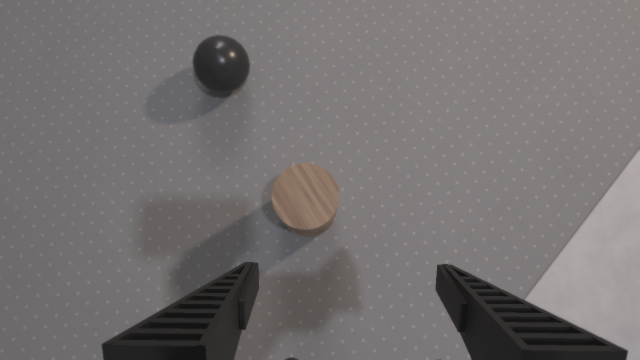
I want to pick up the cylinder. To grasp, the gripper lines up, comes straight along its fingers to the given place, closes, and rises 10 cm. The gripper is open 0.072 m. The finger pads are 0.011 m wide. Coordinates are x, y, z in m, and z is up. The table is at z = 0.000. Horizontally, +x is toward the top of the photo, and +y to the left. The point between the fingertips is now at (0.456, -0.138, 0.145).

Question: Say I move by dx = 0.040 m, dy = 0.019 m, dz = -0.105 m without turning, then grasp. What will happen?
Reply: It's held firmly, and lifts cleanly.
